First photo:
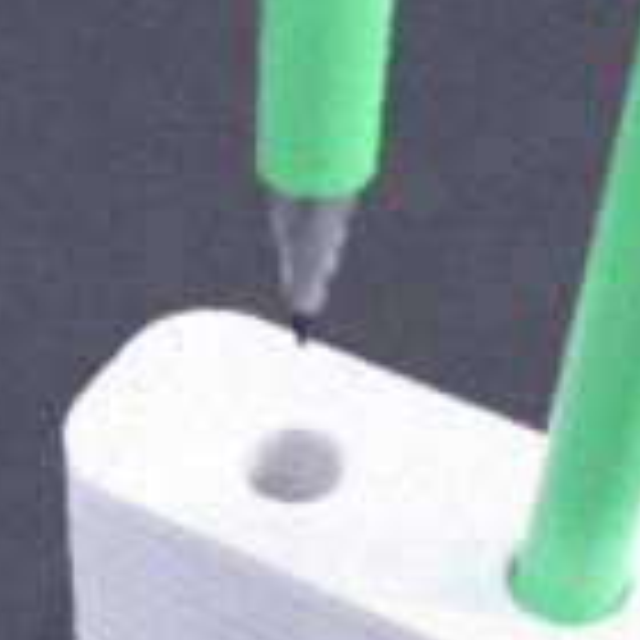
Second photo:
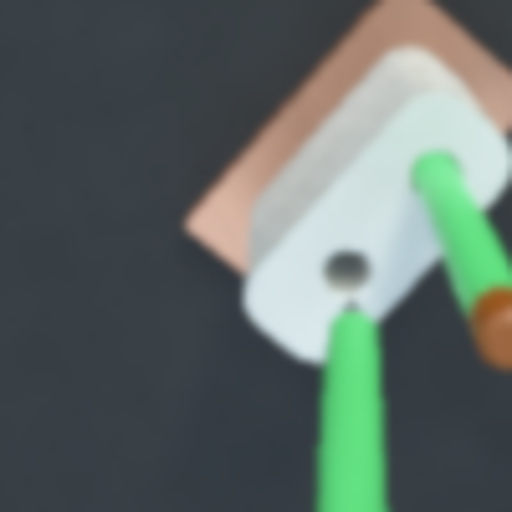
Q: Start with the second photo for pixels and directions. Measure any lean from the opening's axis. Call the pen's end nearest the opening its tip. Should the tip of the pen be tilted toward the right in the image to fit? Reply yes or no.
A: no
